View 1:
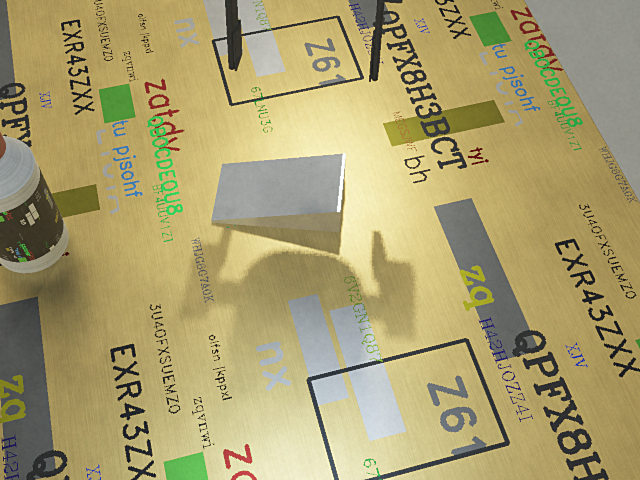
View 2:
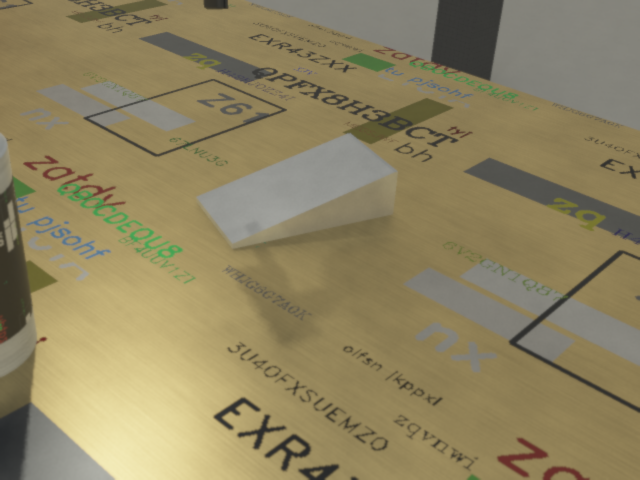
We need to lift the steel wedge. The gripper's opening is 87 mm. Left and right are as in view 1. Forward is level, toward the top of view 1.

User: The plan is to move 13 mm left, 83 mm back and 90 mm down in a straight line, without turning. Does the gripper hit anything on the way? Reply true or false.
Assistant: false
